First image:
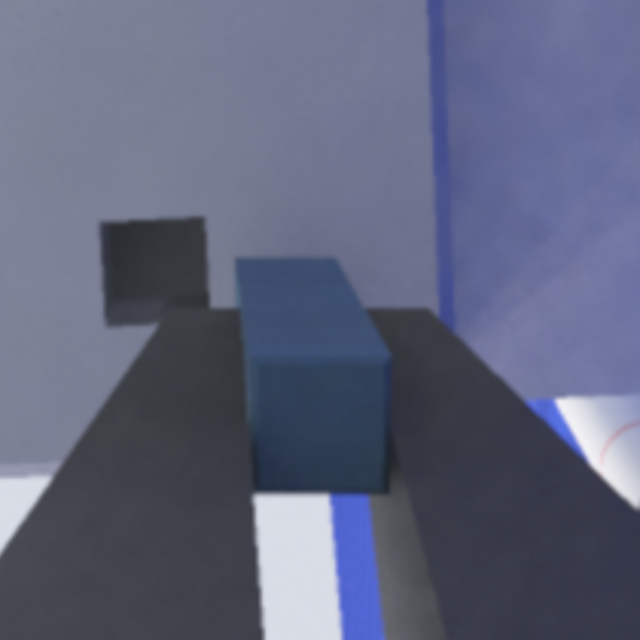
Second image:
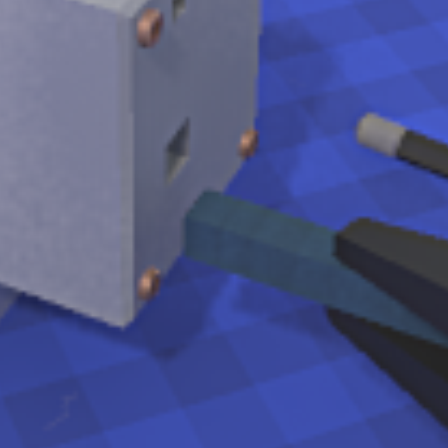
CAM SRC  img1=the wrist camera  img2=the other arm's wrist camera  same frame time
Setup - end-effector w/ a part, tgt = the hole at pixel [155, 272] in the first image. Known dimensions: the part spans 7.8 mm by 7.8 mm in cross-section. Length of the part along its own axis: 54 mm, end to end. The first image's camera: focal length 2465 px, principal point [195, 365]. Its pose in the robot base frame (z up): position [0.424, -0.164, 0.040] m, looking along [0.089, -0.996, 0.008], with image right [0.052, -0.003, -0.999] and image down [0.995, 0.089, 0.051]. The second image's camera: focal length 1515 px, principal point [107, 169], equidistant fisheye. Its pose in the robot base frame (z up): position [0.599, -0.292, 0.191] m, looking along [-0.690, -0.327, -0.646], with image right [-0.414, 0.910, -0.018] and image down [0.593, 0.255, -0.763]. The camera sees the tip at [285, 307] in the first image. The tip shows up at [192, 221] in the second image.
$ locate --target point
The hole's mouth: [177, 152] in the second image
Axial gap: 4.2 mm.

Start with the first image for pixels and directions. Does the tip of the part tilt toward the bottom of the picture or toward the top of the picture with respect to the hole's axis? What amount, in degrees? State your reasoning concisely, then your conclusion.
Tip at [285, 307]
50 mm back along its center line: [316, 414]
If it were straight, that would be at [316, 414]
The difference has a component of 0.0 px toward the bottom of the picture
At about 17.29 px/mm, that's 0.0 / 17.29 = 0.0 mm
Its tail end leans asin(0.0 / 50) = 0° that way
Final answer: 0°
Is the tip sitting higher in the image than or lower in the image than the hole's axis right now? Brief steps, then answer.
Tip at [285, 307], hole at [155, 272]
Gap along the axis ≈ 4.2 mm
Pushed straight in, it lands at [283, 301]
Its miss has a component of 29.4 px toward the bottom of the picture
Scale that way ≈ 12.63 px/mm
Offset = 29.4 / 12.63 = 2.3 mm
Final answer: Lower
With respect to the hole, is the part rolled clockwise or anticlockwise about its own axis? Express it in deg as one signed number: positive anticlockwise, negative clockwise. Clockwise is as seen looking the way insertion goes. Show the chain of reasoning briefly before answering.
Across its tip, its midline runs from [239, 307] to [330, 307]
Matched to the hole, that would run from [239, 310] to [330, 305]
So it's rolled about 3° clockwise
Final answer: -3
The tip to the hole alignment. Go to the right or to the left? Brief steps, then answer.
Tip at [285, 307], hole at [155, 272]
Gap along the axis ≈ 4.2 mm
Pushed straight in, it lands at [283, 301]
Its miss has a component of 128.0 px to the right
Scale that way ≈ 12.7 px/mm
Offset = 128.0 / 12.7 = 10.1 mm
Final answer: Left
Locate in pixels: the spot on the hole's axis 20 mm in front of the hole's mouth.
[150, 302]
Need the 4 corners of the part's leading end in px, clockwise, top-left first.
[239, 262], [330, 262], [330, 352], [239, 352]
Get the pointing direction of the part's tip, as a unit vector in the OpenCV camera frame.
[0.00, -0.15, 0.99]
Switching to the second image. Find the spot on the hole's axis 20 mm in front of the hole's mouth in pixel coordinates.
[298, 191]
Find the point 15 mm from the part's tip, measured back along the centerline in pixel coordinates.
[282, 251]
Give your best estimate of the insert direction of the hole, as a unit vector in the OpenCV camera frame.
[-0.89, -0.29, 0.37]
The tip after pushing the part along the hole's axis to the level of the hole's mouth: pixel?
[168, 213]
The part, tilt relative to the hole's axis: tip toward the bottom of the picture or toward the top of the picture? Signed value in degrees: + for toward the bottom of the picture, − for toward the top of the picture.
0
